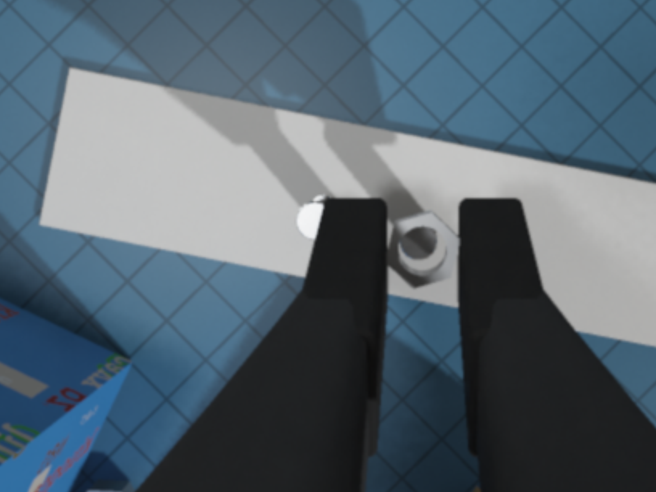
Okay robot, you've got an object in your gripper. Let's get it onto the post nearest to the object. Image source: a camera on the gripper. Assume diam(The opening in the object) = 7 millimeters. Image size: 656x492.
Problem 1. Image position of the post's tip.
(418, 241)
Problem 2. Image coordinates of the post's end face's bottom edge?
(418, 260)
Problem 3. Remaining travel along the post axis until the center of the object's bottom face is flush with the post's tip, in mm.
Hard to tell from nearly end-on: probably 3 to 18 mm. A look from the side would settle it.
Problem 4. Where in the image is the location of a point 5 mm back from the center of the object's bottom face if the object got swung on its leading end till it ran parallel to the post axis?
(422, 250)
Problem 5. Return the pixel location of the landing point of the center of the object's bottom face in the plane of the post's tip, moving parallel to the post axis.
(422, 240)
